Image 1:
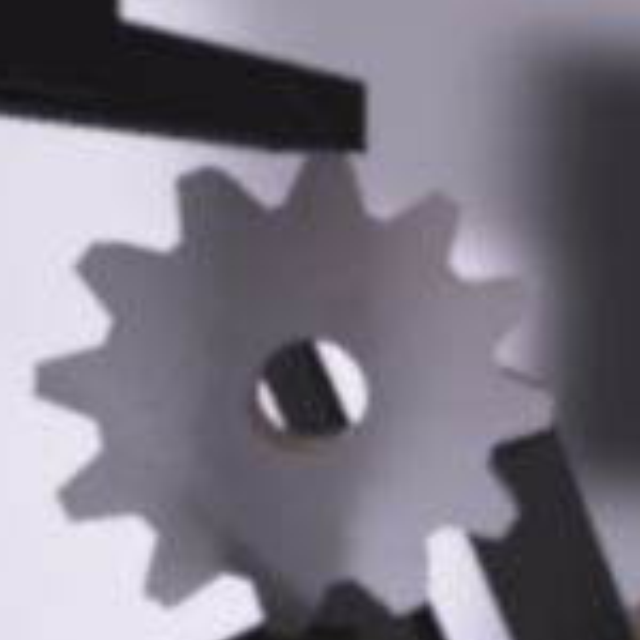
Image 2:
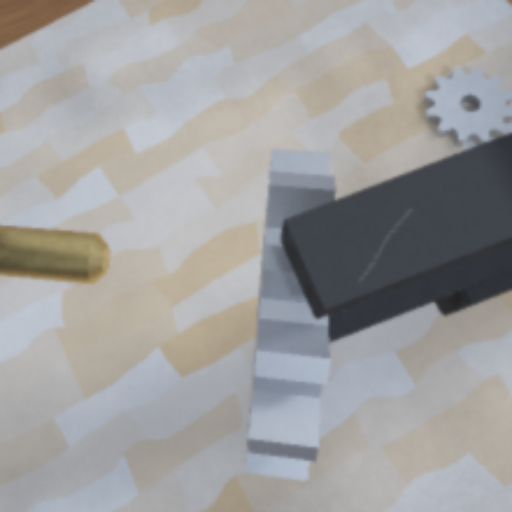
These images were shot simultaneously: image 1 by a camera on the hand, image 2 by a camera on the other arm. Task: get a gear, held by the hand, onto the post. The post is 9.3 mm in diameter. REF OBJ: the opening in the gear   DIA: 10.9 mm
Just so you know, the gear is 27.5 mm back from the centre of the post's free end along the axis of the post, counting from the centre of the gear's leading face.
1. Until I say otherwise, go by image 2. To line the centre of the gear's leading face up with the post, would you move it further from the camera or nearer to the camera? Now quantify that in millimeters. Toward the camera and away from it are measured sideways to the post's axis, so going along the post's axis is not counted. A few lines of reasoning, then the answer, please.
Leading end at (258, 303), post at (106, 259)
Gap along the axis ≈ 27.5 mm
Pushed straight on, it lands at (82, 286)
Its miss has a component of 20.5 px nearer to the camera
Scale that way ≈ 1.51 px/mm
Offset = 20.5 / 1.51 = 13.6 mm
Answer: further, 13.6 mm
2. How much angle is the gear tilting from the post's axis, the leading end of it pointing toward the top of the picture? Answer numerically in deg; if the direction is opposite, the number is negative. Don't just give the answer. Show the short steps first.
Leading end at (258, 303)
10 mm back along its center line: (325, 310)
If it were straight, that would be at (325, 309)
The difference has a component of 0.8 px toward the bottom of the picture
At about 6.78 px/mm, that's 0.8 / 6.78 = 0.1 mm
Its tail end leans asin(0.1 / 10) = 1° that way, so its leading end points toward the top of the picture
Answer: +1
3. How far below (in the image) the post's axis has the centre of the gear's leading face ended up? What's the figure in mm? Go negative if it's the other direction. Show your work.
Leading end at (258, 303), post at (106, 259)
Gap along the axis ≈ 27.5 mm
Pushed straight on, it lands at (82, 286)
Its miss has a component of 29.2 px toward the bottom of the picture
Scale that way ≈ 6.0 px/mm
Offset = 29.2 / 6.0 = 4.9 mm
Answer: +4.9
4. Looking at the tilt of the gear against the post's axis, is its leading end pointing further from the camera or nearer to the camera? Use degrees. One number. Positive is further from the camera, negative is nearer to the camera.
0
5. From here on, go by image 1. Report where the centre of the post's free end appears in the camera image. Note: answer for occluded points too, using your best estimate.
(284, 257)
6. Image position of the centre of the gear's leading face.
(315, 385)
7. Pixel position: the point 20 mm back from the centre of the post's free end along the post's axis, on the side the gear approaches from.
(254, 261)
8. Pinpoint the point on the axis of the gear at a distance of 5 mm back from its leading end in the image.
(309, 391)
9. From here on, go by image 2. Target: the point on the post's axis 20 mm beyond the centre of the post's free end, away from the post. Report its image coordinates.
(217, 269)
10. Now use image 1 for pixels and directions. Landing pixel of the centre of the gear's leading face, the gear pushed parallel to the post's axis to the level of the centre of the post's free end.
(344, 357)
